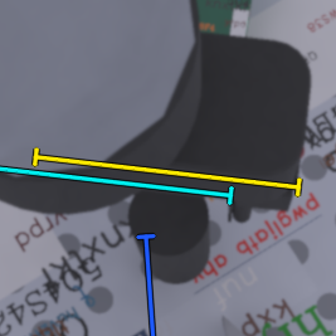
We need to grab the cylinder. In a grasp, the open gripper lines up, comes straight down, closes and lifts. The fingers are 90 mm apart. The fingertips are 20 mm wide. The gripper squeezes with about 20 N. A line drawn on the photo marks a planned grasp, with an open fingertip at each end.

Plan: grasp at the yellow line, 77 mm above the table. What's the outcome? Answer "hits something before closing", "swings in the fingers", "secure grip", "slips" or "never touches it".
never touches it
